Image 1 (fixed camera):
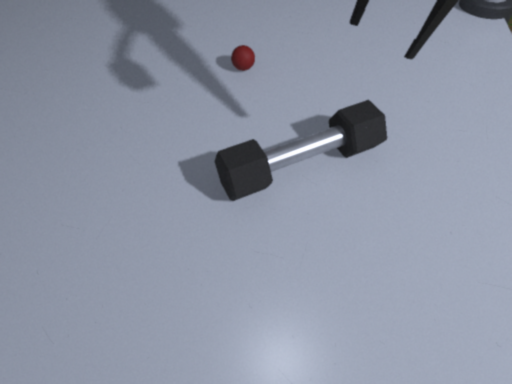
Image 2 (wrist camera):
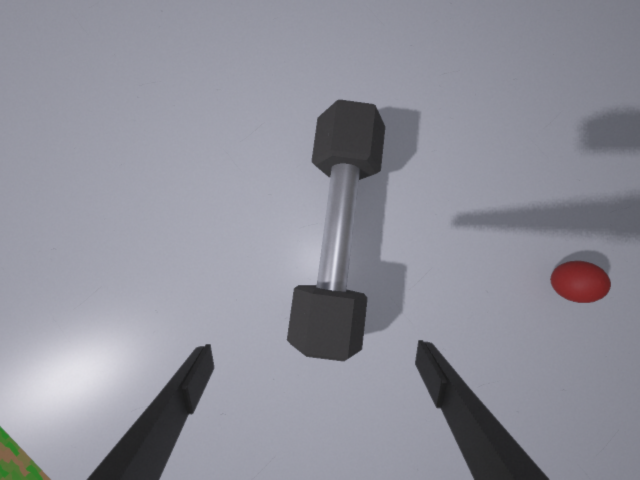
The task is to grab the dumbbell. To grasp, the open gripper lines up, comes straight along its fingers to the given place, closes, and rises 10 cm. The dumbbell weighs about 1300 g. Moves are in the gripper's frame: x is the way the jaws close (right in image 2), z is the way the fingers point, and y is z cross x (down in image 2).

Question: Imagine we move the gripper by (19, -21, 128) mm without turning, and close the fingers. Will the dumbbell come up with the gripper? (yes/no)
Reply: no

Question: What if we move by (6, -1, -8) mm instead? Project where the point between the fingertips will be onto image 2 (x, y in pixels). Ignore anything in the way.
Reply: (335, 369)

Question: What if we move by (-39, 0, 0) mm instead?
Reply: (193, 355)

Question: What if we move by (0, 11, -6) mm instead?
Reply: (315, 396)

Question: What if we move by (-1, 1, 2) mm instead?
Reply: (313, 351)

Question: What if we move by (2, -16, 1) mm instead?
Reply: (321, 308)

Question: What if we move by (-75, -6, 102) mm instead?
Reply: (206, 239)

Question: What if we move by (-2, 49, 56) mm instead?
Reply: (312, 349)

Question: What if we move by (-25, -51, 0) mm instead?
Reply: (214, 192)
